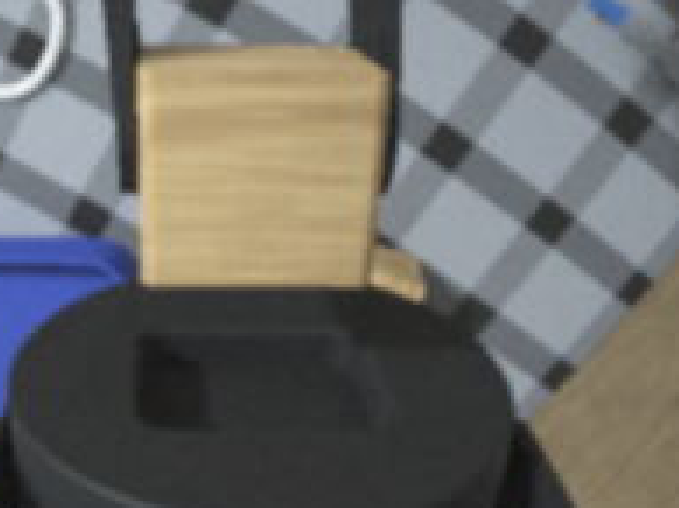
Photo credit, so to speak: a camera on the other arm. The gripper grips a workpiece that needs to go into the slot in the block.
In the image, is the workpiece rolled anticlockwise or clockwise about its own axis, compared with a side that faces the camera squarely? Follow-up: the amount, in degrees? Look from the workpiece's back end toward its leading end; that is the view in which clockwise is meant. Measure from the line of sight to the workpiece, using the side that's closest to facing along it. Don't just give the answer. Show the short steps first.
Across its leading end, its midline runs from [142, 252] to [355, 253]
Square to the camera, that would run from [143, 247] to [357, 258]
So it's rolled about 7° anticlockwise
So: 7° anticlockwise
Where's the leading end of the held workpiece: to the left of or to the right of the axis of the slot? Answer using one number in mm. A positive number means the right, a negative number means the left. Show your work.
Leading end at [250, 252], slot at [258, 372]
Gap along the axis ≈ 21.4 mm
Pushed straight in, it lands at [245, 373]
Its miss has a component of 13.7 px to the left
Scale that way ≈ 6.08 px/mm
Offset = 13.7 / 6.08 = 2.3 mm
So: -2.3
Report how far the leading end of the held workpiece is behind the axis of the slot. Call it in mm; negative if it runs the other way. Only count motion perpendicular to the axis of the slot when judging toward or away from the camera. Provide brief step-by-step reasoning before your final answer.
Leading end at [250, 252], slot at [258, 372]
Gap along the axis ≈ 21.4 mm
Pushed straight in, it lands at [245, 373]
Its miss has a component of 1.6 px toward the viewer
Scale that way ≈ 3.02 px/mm
Offset = 1.6 / 3.02 = 0.5 mm
So: -0.5
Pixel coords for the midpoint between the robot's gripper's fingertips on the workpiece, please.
[252, 192]
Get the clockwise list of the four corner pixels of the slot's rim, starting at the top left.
[141, 329], [355, 329], [395, 424], [139, 426]
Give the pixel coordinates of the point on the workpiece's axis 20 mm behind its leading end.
[255, 124]
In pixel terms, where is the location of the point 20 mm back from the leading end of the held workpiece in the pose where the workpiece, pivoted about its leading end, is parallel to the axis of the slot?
[255, 124]
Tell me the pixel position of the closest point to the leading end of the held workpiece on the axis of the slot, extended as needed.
[265, 251]
